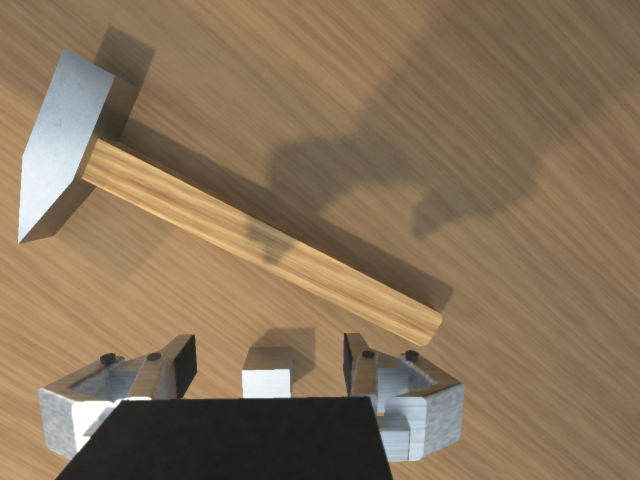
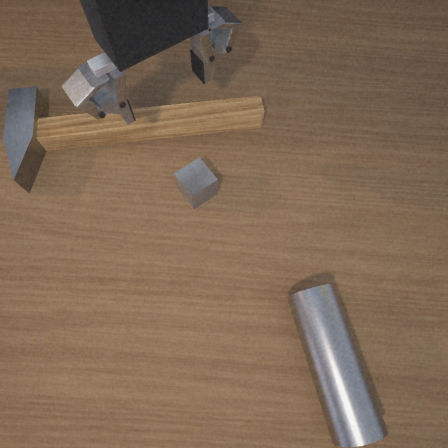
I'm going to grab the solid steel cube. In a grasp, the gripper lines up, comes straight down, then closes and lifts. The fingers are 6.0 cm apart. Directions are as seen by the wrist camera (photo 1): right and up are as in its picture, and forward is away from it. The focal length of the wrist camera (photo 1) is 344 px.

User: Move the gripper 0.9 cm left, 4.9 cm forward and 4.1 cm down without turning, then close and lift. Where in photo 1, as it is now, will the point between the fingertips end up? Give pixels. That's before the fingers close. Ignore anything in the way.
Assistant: (266, 398)

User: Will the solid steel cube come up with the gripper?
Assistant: No
